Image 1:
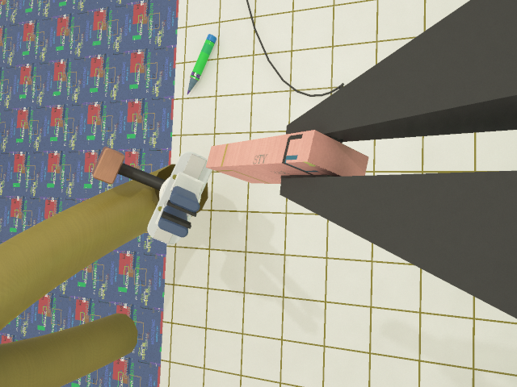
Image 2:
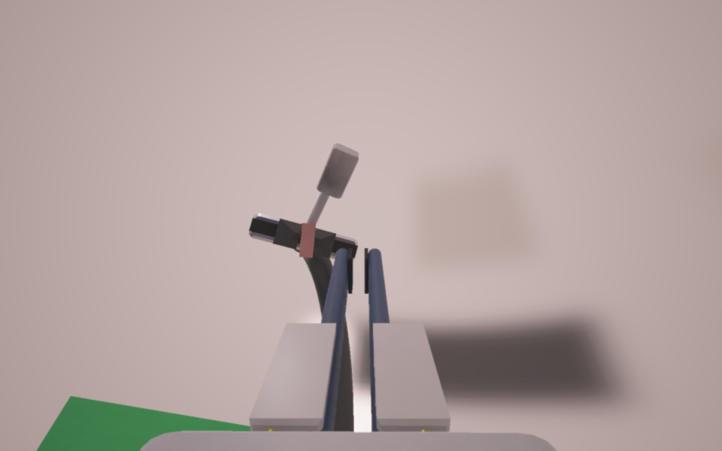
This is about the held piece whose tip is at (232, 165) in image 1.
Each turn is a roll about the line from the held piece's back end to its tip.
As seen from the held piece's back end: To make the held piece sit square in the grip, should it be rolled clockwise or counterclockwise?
Counterclockwise

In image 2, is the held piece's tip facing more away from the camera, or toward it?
Toward

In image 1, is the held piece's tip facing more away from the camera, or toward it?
Away
